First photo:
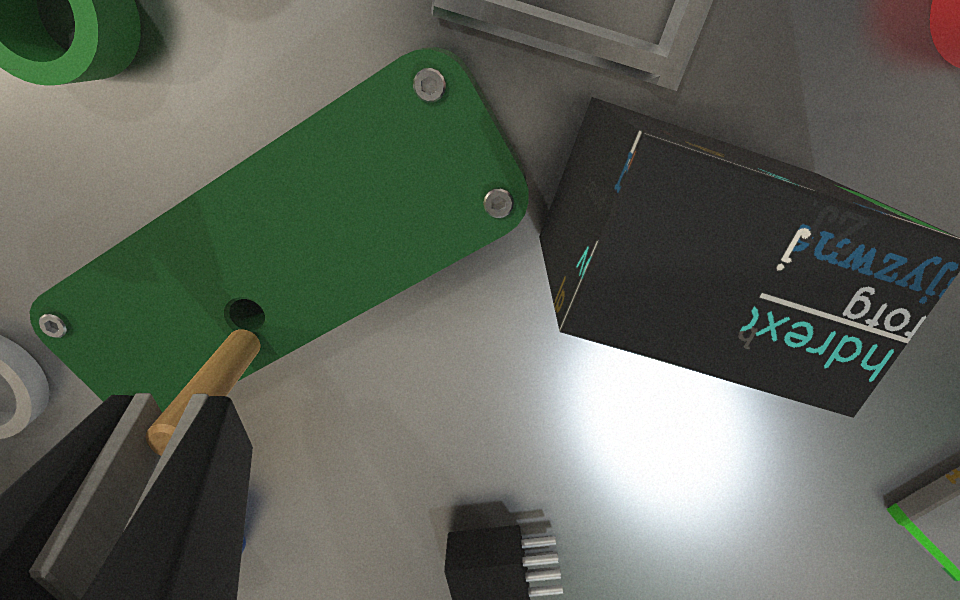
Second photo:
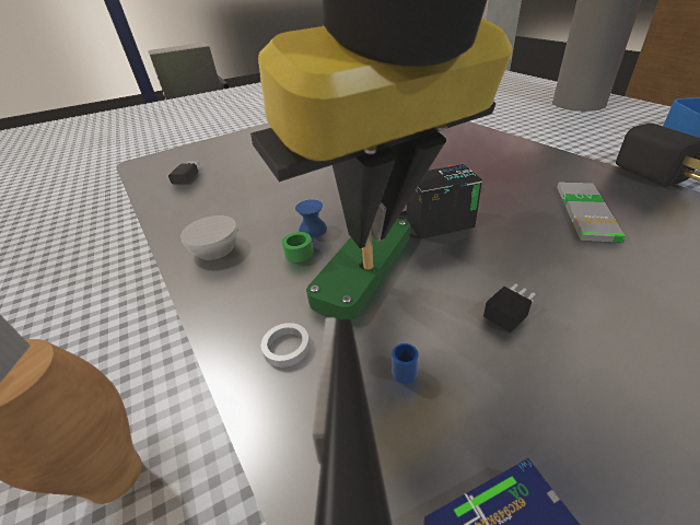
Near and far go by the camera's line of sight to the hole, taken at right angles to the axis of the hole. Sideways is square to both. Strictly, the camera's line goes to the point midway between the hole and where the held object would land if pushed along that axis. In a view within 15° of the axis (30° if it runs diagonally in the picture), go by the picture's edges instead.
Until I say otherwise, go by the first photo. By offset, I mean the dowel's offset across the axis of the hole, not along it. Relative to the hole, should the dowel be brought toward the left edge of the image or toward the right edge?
It should be brought toward the left edge.
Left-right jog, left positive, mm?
2.8 mm
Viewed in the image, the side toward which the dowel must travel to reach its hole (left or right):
Left
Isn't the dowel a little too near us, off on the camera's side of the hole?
No
